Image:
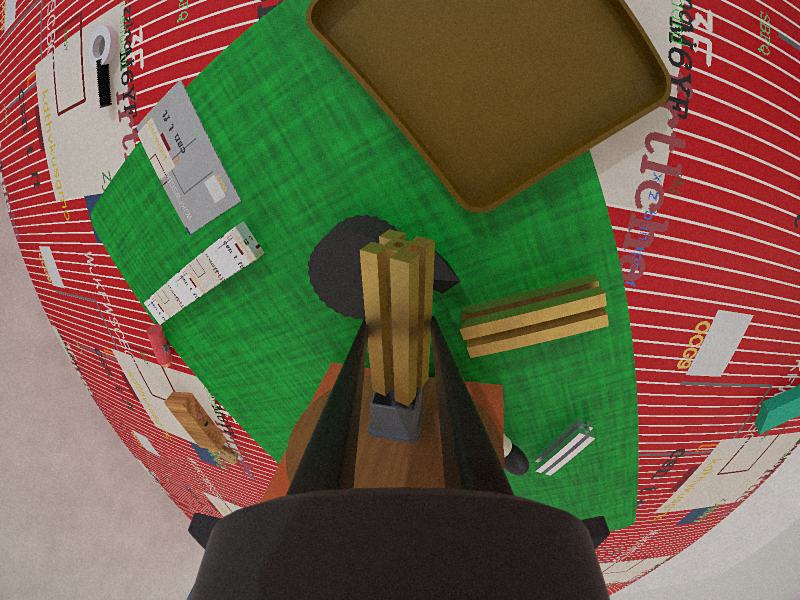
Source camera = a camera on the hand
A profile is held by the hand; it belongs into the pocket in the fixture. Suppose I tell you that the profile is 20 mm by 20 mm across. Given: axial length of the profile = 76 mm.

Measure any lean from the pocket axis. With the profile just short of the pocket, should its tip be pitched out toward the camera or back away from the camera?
Out toward the camera
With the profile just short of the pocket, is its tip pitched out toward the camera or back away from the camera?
Back away from the camera
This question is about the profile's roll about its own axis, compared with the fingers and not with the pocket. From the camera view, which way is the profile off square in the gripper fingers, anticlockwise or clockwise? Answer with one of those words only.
clockwise
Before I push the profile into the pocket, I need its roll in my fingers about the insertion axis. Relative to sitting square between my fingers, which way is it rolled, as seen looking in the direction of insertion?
Clockwise
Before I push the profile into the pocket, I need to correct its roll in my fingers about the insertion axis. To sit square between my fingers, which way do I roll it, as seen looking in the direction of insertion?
Counterclockwise
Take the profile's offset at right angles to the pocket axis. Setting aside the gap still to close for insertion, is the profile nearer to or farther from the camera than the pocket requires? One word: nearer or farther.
nearer
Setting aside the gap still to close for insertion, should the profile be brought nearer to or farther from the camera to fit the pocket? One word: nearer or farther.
farther
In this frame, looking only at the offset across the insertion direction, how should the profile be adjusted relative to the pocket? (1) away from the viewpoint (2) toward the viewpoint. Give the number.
1
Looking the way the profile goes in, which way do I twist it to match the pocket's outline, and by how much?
Counterclockwise, 19°
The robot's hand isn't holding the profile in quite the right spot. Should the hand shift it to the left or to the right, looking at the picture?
It should shift it to the left.
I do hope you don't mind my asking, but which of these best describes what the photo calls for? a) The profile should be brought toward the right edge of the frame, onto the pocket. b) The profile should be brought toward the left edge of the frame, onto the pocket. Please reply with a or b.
b
